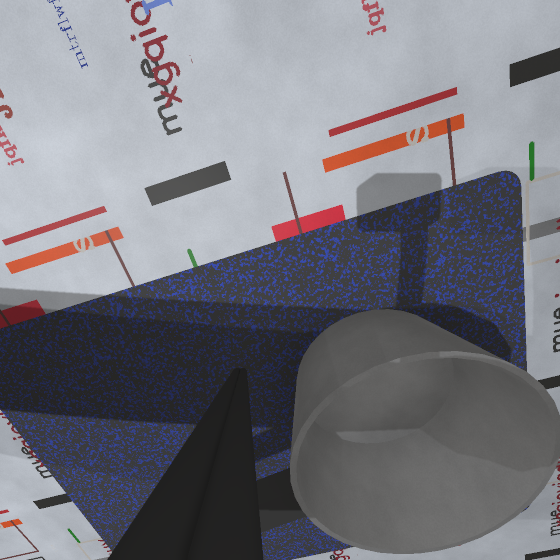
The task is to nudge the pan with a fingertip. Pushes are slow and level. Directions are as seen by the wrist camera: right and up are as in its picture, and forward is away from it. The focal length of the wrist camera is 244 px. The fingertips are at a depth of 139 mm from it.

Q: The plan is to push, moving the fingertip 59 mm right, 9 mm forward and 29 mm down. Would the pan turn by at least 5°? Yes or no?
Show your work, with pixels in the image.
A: The push goes from (240, 371) to (340, 414).
In the image, it goes mostly right.
The center of mass is at (378, 412). Projected to the push's height, it's at (388, 434).
The push's line passes through the center of mass.
Pushing right, through the center of mass, slides it with almost no turn.
Answer: No
